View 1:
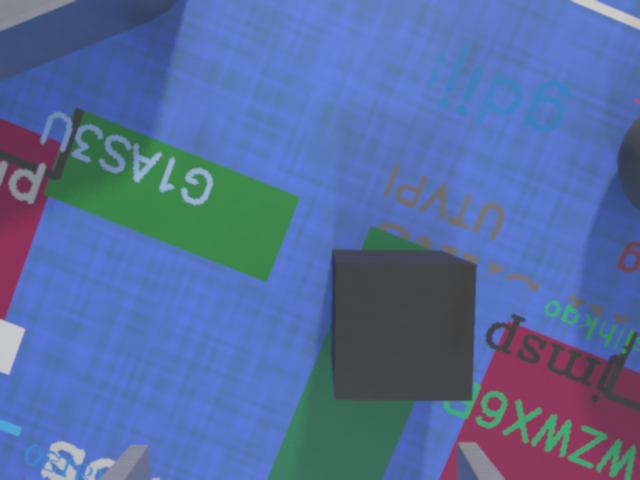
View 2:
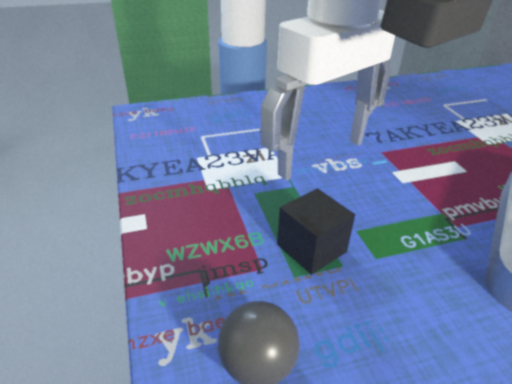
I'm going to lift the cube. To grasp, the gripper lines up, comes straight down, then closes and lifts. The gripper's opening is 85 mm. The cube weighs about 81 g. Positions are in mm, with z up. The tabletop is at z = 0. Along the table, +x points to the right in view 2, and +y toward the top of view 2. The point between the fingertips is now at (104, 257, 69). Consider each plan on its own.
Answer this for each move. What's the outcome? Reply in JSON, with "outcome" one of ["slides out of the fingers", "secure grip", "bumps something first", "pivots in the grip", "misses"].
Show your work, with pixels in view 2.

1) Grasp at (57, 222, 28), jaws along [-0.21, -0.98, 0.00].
Open fingertips: (258, 252) and (276, 189)
Their height above the table: 28 mm
Way in: clear.
Between the pads: nothing. They close 4 mm to the side of it.
Answer: {"outcome": "misses"}

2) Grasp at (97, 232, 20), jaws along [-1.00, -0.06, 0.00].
Open fingertips: (264, 218) and (357, 216)
Their height above the table: 20 mm
Way in: clear.
The fingers overlap it by 25 mm from their tips.
They meet a corner or a slope.
That's too steep for friction to hold.
Answer: {"outcome": "slides out of the fingers"}

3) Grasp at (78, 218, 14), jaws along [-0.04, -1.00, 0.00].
Open fingertips: (293, 269) and (290, 202)
Their height above the table: 14 mm
Way in: clear.
The fingers overlap it by 30 mm from their tips.
They meet a corner or a slope.
That's too steep for friction to hold.
Answer: {"outcome": "slides out of the fingers"}
